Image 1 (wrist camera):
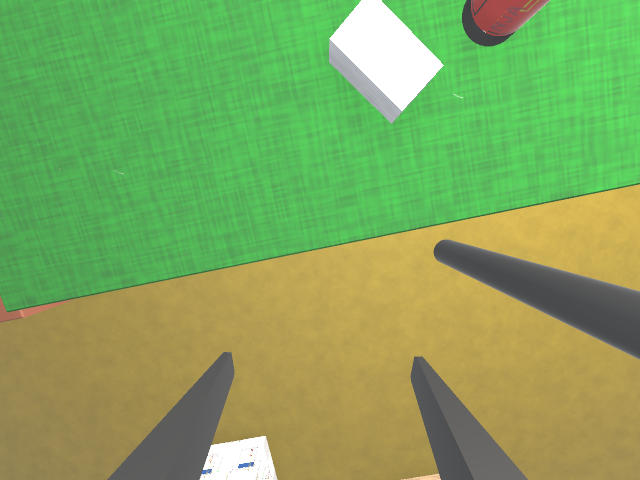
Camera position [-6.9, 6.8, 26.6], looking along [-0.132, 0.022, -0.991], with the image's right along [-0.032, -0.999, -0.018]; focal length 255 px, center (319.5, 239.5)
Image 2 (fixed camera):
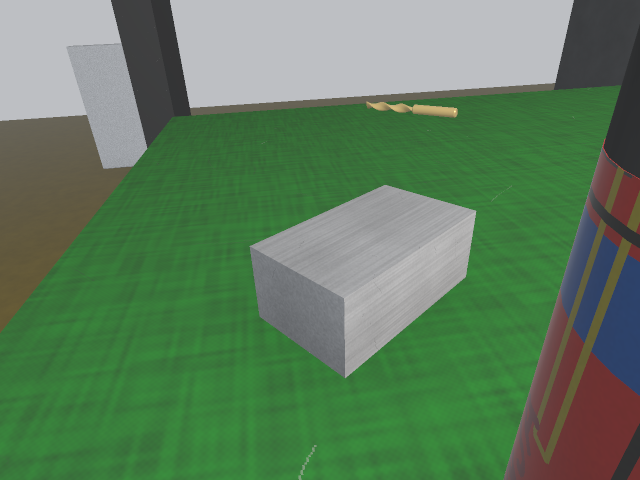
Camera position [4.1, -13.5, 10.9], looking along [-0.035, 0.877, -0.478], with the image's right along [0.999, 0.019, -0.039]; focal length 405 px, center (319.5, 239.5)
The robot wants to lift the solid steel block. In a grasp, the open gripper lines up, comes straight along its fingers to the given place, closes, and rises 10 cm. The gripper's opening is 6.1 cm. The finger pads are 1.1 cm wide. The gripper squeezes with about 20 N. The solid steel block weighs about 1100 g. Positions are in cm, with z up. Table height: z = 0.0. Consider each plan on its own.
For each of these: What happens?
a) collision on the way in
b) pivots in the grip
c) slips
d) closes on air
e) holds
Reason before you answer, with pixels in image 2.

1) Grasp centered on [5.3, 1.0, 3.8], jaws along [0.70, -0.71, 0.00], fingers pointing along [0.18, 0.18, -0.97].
Open fingertips: [312, 200] and [431, 246]
Their height above the table: 3.8 cm
Way in: clear.
Between the pads: nothing. They close 0.3 cm short of it.
Answer: d

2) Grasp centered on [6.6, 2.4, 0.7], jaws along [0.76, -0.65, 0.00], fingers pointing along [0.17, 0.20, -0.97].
Open fingertips: [337, 247] and [450, 292]
Their height above the table: 0.7 cm
Way in: clear.
The fingers overlap it by 2.9 cm from their tips.
Width at the pads: 4.9 cm
Once gripped, the pads press on it head-on.
Weight: about 1100 g
Center of mass: [369, 263]
The pads can hold that.
Answer: e

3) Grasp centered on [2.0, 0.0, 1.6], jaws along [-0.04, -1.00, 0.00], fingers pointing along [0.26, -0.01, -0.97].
Open fingertips: [269, 335] and [291, 246]
Their height above the table: 1.6 cm
Way in: clear.
The fingers overlap it by 2.0 cm from their tips.
They meet a corner or a slope.
That's too steep for friction to hold.
Answer: c

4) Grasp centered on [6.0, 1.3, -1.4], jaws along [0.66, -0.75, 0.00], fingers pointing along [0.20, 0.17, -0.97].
Open fingertips: [333, 291] and [431, 355]
Their height above the table: -1.4 cm
Way in: a finger hits the table at [320, 275].
Answer: a

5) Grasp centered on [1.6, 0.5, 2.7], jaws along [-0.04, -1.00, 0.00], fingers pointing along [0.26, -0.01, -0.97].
Open fingertips: [255, 302] and [282, 221]
Their height above the table: 2.7 cm
Way in: clear.
The fingers overlap it by 0.9 cm from their tips.
They meet a corner or a slope.
That's too steep for friction to hold.
Answer: c

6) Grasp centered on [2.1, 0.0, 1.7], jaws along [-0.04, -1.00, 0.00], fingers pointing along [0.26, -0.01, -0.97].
Open fingertips: [272, 333] and [293, 244]
Their height above the table: 1.7 cm
Way in: clear.
The fingers overlap it by 1.9 cm from their tips.
They meet a corner or a slope.
That's too steep for friction to hold.
Answer: c
